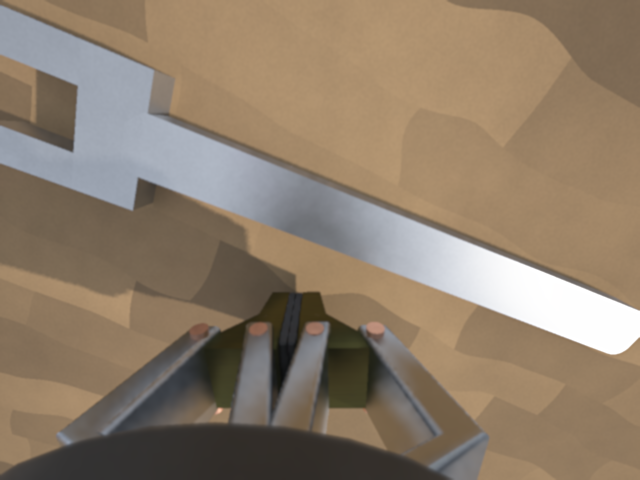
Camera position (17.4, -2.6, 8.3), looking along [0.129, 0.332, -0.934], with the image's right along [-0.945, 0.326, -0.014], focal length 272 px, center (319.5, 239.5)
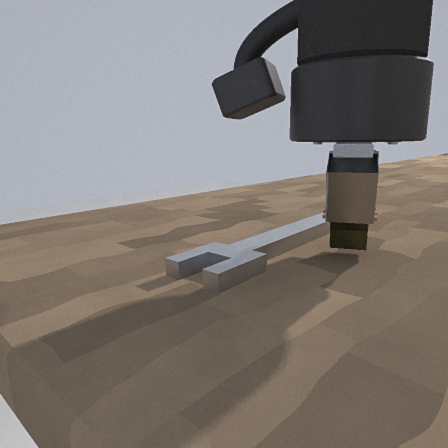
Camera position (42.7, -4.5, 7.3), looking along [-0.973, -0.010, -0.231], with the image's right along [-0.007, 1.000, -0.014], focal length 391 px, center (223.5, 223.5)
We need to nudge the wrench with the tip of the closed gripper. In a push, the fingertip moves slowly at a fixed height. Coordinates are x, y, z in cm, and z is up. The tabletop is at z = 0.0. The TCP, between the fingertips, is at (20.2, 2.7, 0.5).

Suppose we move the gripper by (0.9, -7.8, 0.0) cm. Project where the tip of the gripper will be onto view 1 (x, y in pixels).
(155, 83)

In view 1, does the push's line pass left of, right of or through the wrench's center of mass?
Left of it

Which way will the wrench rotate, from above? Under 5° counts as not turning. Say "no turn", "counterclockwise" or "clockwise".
clockwise
